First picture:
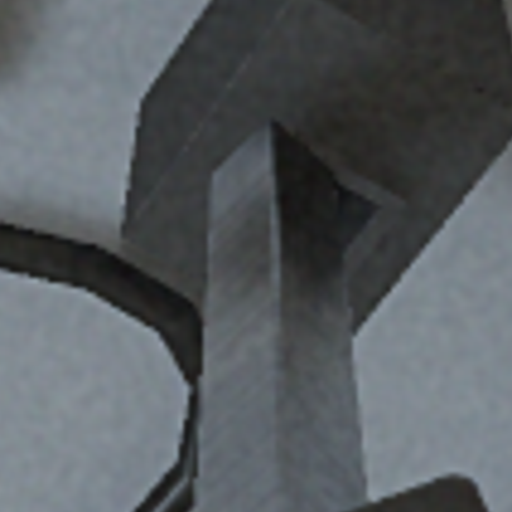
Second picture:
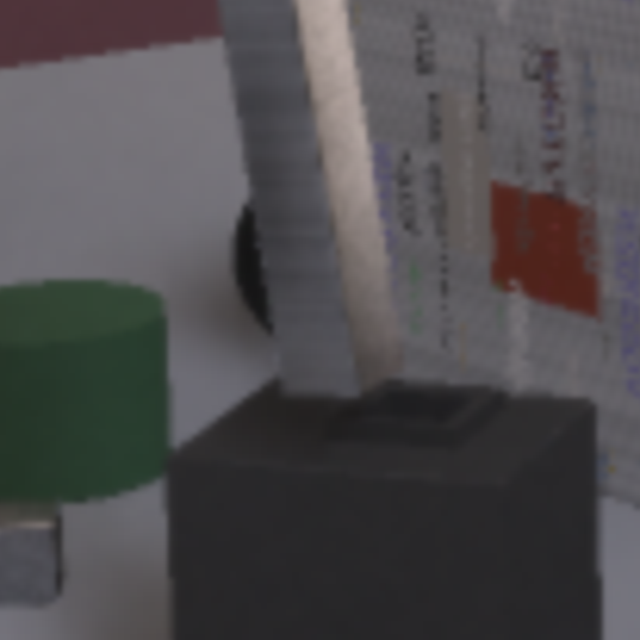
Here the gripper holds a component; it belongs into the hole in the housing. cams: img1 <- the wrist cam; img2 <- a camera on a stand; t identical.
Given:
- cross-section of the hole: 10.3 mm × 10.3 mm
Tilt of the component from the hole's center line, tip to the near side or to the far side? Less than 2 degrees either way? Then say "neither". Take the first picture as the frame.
Far side

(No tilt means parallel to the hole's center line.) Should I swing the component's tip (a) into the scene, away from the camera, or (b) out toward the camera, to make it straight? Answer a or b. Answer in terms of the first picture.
b

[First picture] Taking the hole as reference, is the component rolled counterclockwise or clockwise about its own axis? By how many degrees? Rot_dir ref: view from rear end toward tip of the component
11.1 degrees clockwise

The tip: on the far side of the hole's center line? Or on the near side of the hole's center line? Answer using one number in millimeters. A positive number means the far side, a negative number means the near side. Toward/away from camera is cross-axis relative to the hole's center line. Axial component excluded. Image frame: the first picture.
-9

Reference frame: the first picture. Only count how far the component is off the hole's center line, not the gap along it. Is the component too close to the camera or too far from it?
Too close

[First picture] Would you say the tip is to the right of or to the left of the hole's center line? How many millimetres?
5 mm left

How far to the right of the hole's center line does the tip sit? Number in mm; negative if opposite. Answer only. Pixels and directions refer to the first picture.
-5
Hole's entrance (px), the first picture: (317, 219)
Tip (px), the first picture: (273, 176)
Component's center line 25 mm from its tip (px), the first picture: (276, 290)
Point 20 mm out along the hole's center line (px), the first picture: (319, 328)
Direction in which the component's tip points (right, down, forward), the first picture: [0.02, -0.32, 0.95]
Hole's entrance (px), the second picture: (416, 402)
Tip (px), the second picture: (344, 380)
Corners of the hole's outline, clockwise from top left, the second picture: (354, 413), (389, 386), (476, 392), (443, 420)
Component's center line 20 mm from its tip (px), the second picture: (314, 200)
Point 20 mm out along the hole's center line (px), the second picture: (408, 224)
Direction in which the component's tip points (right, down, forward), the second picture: [0.16, 0.98, 0.10]
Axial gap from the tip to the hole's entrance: 5 mm
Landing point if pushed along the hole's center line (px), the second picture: (346, 423)
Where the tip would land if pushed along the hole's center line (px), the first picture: (273, 153)

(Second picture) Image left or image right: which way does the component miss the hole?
Image left

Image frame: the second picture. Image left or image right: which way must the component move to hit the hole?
Image right

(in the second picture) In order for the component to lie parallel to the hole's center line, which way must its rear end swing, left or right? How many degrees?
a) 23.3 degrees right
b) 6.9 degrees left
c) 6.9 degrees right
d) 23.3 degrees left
c
